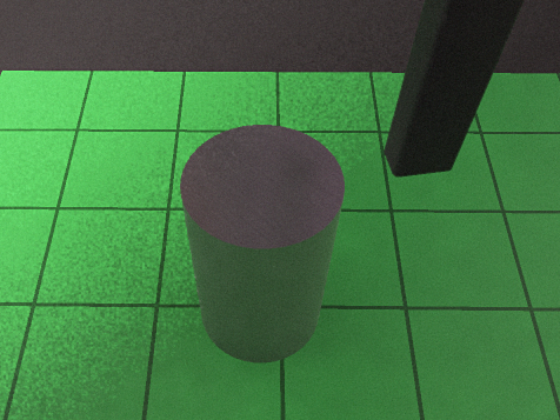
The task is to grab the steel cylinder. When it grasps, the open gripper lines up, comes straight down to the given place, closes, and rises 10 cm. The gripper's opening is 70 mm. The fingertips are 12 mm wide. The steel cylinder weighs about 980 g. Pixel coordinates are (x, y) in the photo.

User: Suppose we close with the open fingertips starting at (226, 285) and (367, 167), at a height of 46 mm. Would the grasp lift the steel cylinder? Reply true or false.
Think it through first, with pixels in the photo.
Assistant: Way in: a finger hits the steel cylinder at (208, 225).
Answer: false
